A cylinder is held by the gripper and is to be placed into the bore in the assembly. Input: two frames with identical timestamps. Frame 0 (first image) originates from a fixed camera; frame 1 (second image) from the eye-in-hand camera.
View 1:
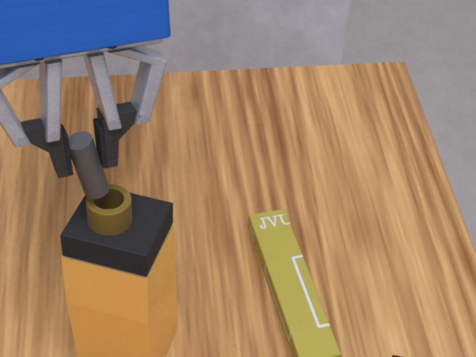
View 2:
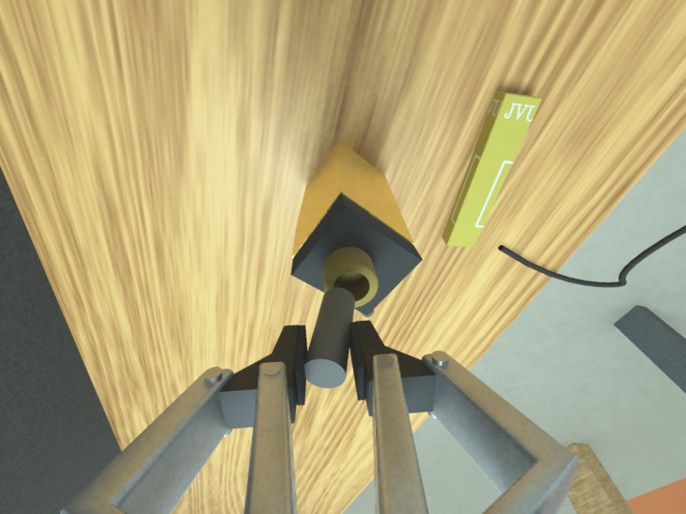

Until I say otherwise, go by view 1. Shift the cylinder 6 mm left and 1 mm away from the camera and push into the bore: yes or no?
No. That move goes the wrong way. Tilt the cylinder's back end 11 deg right, pivoting on its leading end. Shift the cylinder 6 mm right and 1 mm away from the camera. Then push it straight in.
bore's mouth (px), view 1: (108, 198)
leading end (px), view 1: (96, 189)
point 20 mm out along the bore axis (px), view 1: (107, 171)
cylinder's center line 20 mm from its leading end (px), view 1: (87, 163)
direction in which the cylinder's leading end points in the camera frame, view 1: [0.13, 0.70, 0.70]
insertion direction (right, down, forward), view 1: [-0.06, 0.75, 0.66]
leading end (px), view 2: (338, 300)
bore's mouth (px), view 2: (351, 287)
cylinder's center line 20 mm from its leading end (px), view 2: (331, 336)
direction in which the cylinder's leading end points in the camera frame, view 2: [0.11, -0.49, 0.86]
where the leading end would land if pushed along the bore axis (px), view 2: (337, 288)
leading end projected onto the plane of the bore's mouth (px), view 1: (97, 201)
